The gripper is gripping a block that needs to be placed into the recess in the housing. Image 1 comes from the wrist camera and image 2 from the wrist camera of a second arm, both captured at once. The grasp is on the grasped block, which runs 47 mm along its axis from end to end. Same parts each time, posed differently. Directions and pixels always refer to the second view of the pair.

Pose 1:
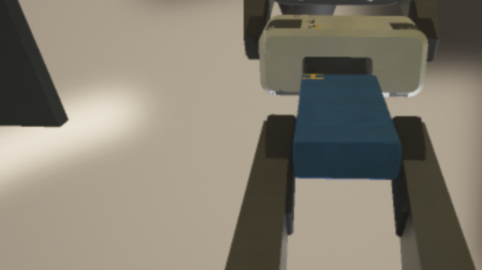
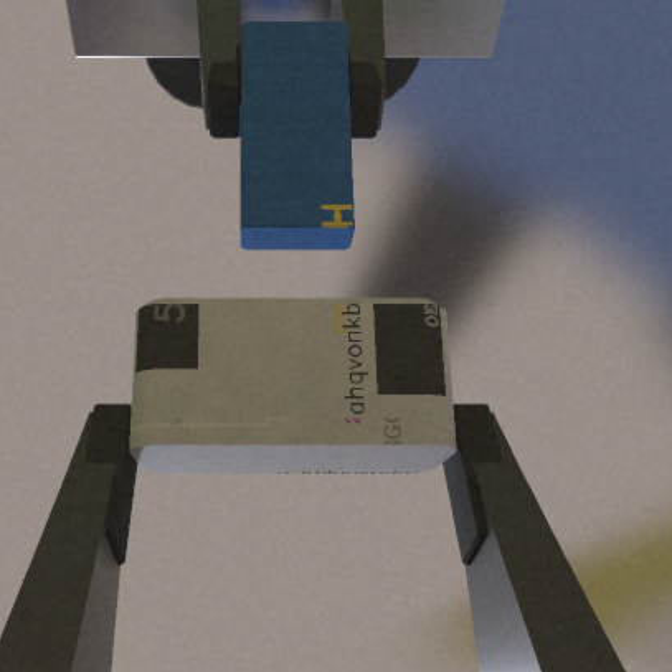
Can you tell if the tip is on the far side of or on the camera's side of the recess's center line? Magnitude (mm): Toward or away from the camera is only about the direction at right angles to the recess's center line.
0.0 mm

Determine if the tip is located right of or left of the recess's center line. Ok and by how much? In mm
0.0 mm

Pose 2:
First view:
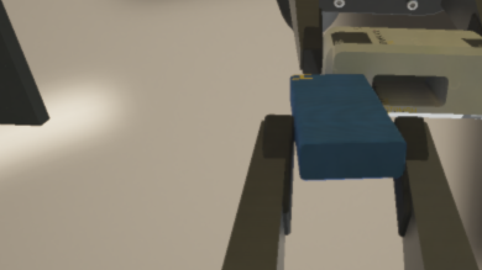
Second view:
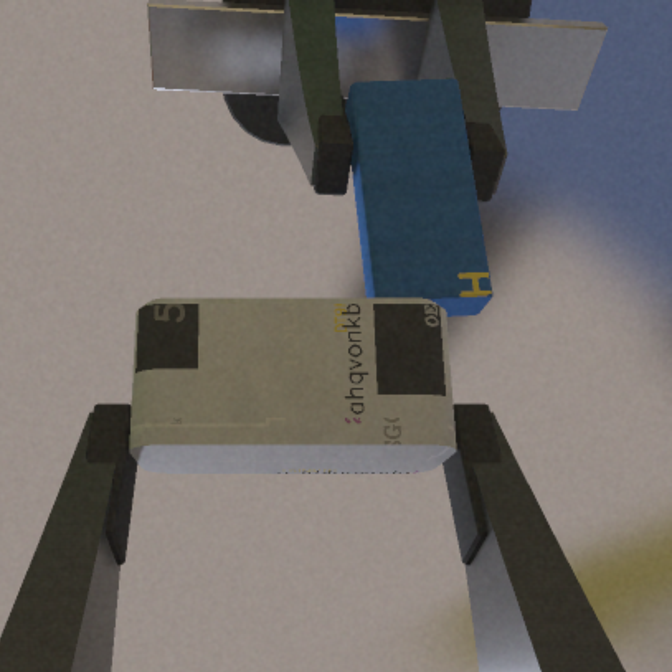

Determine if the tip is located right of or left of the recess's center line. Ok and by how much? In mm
right, 24.5 mm

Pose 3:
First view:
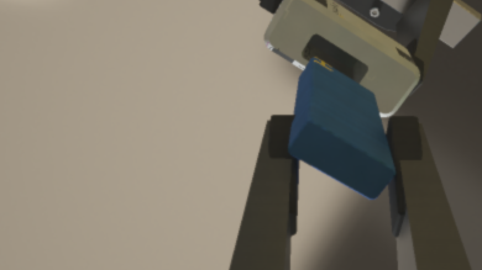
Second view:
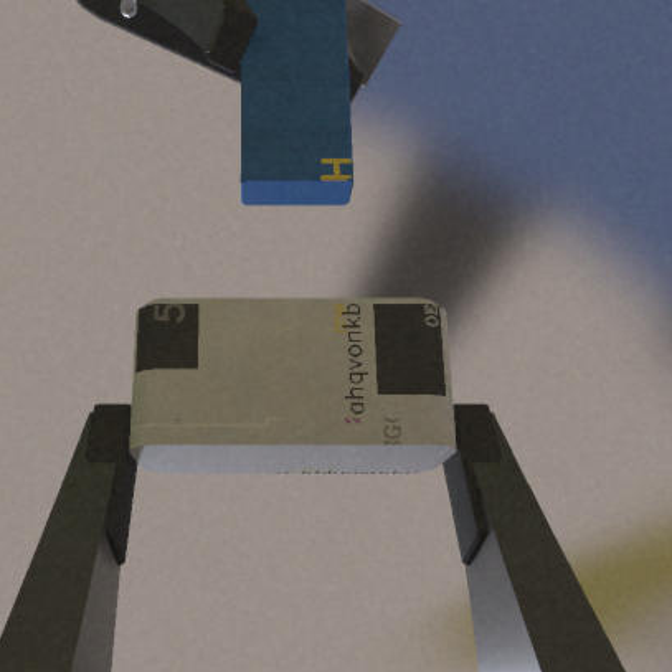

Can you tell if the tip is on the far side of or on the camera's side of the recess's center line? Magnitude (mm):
camera's side, 0.2 mm

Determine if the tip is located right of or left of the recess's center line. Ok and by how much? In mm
right, 0.1 mm

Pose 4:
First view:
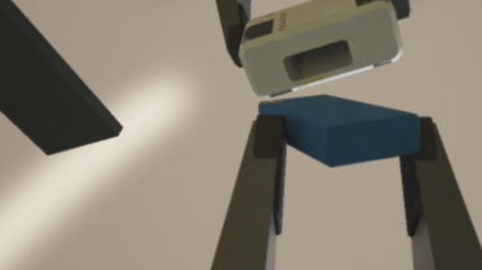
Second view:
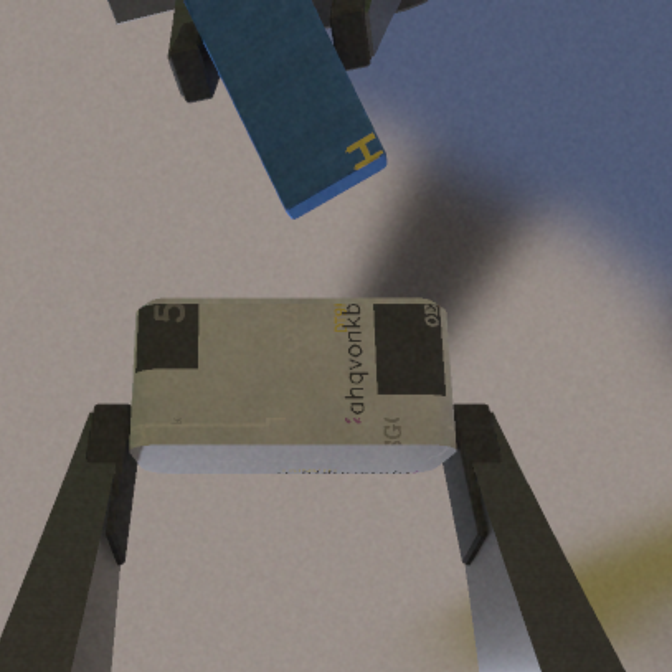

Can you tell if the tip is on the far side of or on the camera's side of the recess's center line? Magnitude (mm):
far side, 2.0 mm

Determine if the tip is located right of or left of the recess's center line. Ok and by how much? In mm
right, 8.3 mm

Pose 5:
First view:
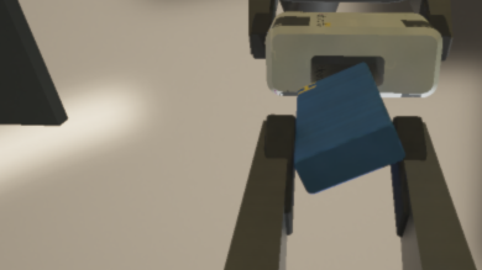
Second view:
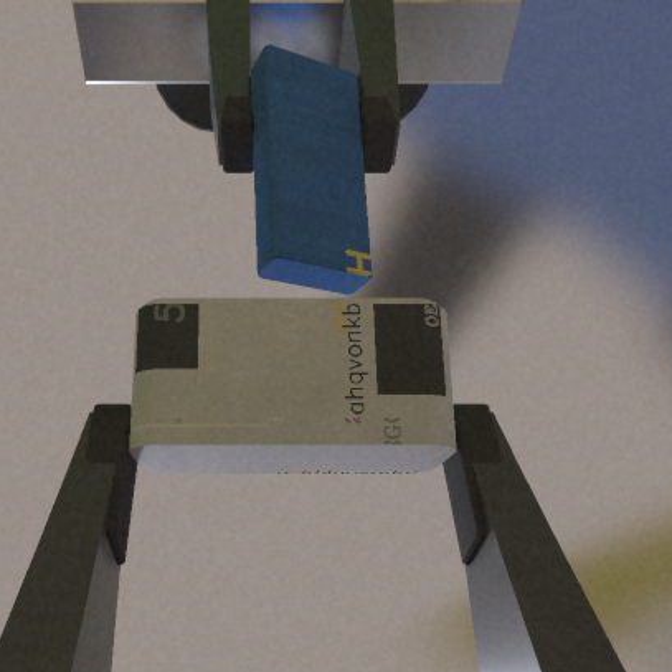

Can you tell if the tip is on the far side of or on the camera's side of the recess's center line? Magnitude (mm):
far side, 2.4 mm

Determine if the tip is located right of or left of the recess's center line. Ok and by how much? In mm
right, 3.5 mm
